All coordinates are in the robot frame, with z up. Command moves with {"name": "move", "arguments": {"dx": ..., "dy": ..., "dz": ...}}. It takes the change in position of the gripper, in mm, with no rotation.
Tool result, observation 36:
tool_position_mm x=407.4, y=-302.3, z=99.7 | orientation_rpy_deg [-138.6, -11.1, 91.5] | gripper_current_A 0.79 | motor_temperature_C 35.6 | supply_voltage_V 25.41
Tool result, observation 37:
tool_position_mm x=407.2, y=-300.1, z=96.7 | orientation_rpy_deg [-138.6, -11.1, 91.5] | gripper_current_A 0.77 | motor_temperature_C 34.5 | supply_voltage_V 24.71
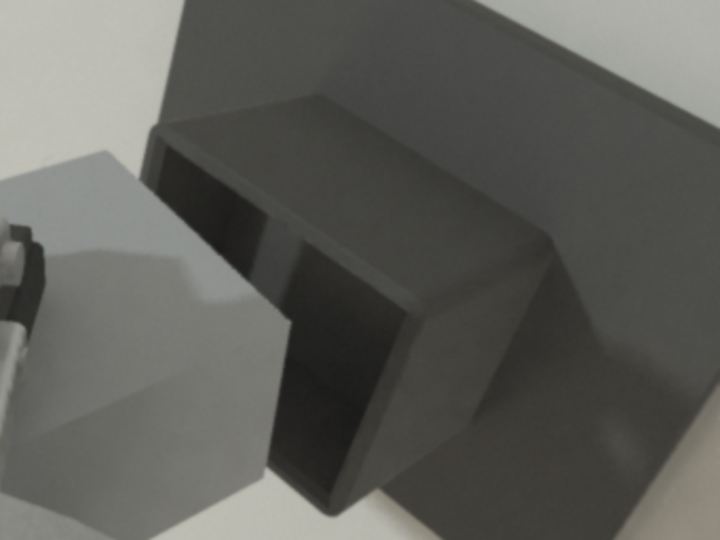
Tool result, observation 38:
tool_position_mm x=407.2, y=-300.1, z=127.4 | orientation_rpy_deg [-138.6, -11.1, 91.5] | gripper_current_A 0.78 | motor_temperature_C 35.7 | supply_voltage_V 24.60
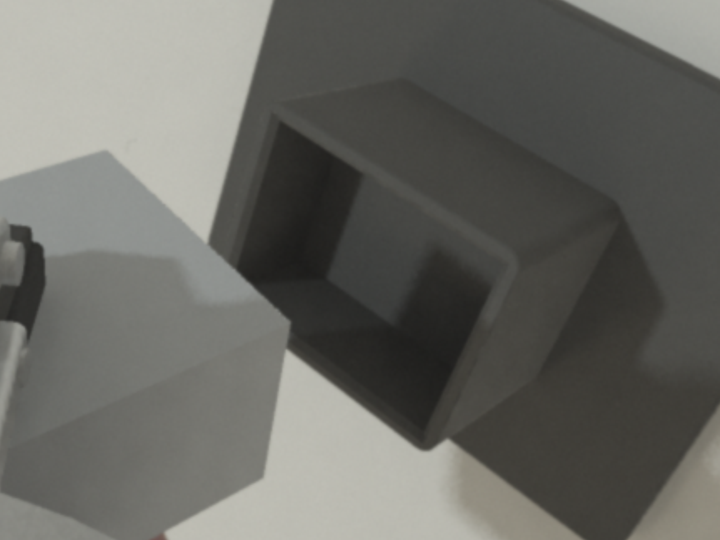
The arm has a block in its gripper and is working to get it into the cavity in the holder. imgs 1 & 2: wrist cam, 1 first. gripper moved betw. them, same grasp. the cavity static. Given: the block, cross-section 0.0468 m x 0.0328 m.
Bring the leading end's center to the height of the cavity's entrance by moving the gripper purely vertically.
{"name": "move", "arguments": {"dx": 0.0, "dy": 0.0, "dz": -46.6}}
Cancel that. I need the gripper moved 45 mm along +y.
{"name": "move", "arguments": {"dx": 0.0, "dy": 45.0, "dz": 0.0}}
